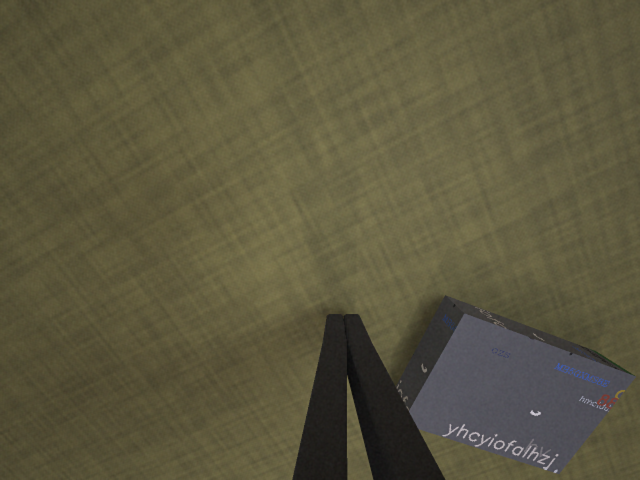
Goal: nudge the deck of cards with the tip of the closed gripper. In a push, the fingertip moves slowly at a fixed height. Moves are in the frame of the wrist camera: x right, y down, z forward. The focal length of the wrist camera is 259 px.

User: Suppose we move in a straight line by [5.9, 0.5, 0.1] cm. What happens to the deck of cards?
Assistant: It slides, and turns clockwise by about 15° (seen from above).

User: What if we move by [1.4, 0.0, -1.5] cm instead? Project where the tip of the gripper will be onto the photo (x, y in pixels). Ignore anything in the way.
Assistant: [382, 344]

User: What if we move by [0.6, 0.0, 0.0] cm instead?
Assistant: [356, 330]
